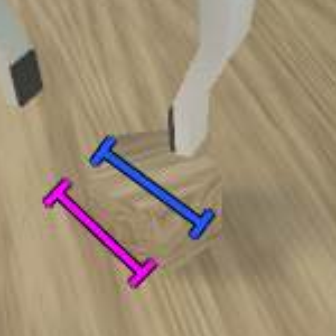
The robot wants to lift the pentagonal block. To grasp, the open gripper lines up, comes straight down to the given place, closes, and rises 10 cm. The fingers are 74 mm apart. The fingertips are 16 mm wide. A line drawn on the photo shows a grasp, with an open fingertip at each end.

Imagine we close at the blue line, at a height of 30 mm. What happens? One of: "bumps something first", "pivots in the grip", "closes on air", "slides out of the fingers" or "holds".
holds
